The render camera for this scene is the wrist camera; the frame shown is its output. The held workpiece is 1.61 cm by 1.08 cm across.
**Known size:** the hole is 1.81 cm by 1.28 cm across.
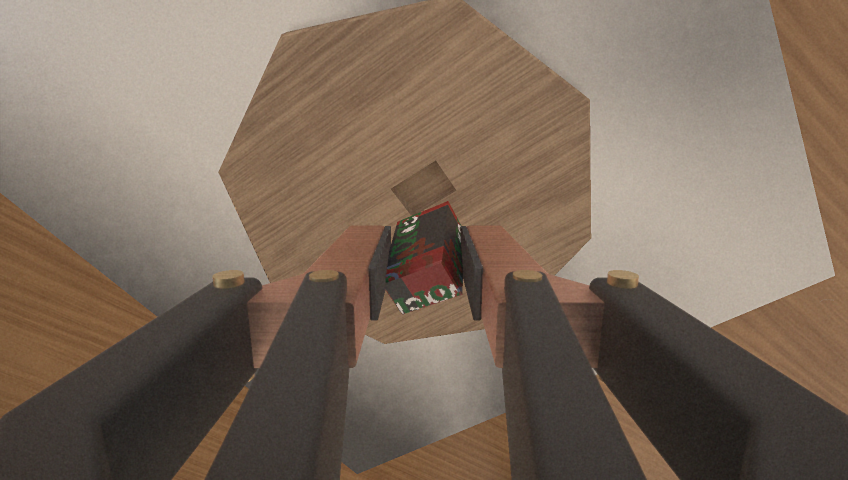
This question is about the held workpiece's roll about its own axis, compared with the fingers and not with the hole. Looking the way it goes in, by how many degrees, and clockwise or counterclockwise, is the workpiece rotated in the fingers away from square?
It's rotated 27° counterclockwise away from square.

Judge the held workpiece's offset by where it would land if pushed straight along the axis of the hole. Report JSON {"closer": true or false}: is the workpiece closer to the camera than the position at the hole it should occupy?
{"closer": true}

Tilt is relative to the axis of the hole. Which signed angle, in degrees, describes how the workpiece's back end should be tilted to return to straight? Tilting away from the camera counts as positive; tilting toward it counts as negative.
-2°

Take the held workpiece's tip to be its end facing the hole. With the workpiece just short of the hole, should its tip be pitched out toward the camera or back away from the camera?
Back away from the camera

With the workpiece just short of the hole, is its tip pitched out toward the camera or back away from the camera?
Out toward the camera

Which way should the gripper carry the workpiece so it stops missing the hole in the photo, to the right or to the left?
It should carry it to the left.

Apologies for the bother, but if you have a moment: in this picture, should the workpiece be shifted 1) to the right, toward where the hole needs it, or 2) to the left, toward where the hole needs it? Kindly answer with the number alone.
2

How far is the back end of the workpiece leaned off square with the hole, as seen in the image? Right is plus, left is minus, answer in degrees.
-5°

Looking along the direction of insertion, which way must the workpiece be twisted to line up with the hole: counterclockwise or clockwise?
counterclockwise

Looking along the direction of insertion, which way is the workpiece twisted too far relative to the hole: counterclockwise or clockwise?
clockwise

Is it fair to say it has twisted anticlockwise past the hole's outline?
No
